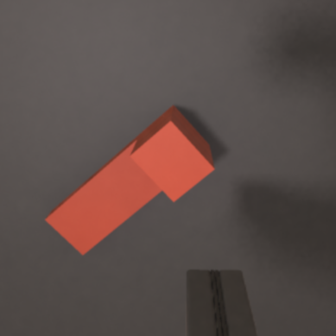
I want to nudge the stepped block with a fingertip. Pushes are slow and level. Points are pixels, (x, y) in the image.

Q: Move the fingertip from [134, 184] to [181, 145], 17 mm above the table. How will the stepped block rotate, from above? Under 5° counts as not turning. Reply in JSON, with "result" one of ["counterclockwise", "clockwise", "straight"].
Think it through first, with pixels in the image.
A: In the image, it goes mostly right.
The center of mass is at [143, 172].
The push's line passes through the center of mass.
Pushing right, through the center of mass, slides it with almost no turn.
Answer: {"result": "straight"}
